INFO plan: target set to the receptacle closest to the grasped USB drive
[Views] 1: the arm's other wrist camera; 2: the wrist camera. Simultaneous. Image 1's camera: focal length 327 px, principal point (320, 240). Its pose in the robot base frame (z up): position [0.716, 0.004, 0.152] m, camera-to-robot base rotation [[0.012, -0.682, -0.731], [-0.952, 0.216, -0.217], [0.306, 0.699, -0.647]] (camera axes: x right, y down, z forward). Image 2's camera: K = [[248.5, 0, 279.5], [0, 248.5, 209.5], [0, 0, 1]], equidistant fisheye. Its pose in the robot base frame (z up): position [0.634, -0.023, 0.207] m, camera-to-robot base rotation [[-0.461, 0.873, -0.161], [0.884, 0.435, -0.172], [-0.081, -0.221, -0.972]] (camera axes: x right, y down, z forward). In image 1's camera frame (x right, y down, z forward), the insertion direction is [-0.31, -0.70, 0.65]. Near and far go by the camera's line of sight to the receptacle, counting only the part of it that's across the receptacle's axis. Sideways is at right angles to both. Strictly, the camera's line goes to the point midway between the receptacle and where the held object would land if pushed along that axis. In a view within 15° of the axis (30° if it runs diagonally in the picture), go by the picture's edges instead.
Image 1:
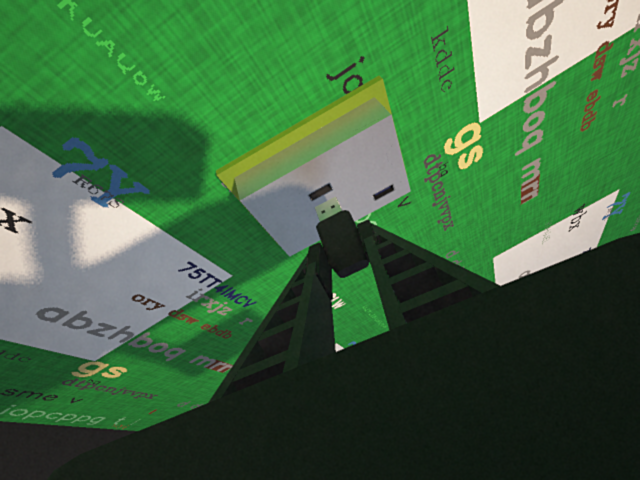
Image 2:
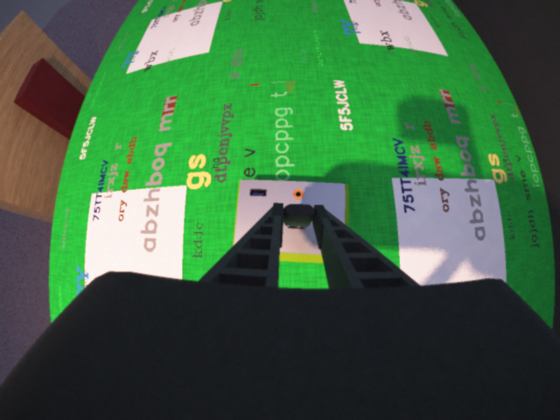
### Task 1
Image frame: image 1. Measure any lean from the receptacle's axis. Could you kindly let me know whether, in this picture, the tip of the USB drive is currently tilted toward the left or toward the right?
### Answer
The tip is tilted toward the right.
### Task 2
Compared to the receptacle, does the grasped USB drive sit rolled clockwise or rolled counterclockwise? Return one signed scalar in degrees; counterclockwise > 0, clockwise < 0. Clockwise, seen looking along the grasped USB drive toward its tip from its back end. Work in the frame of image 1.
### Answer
1
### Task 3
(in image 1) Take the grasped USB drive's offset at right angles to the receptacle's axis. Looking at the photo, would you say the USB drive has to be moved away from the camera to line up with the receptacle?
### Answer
Yes
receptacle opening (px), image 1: (320, 192)
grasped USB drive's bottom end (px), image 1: (326, 204)
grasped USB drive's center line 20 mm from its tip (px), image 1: (338, 233)
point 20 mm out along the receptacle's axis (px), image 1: (333, 217)
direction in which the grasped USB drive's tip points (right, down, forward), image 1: [-0.26, -0.73, 0.63]
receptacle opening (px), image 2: (296, 224)
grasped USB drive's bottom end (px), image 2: (296, 223)
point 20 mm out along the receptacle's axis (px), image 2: (296, 219)
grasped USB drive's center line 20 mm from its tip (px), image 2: (297, 217)
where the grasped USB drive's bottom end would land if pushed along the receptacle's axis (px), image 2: (296, 226)
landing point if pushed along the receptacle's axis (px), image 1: (319, 190)
